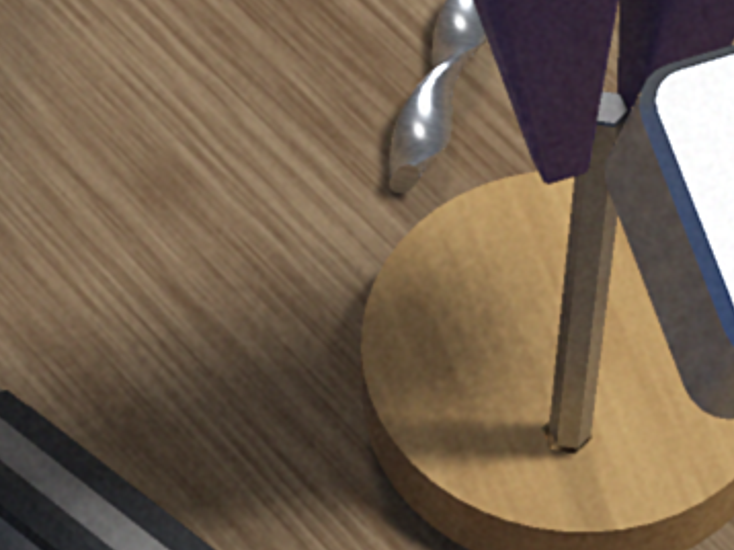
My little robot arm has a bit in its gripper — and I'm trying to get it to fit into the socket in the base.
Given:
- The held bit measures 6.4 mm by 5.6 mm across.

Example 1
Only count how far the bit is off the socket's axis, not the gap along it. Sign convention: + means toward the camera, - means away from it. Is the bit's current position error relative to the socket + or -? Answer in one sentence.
The error is +.
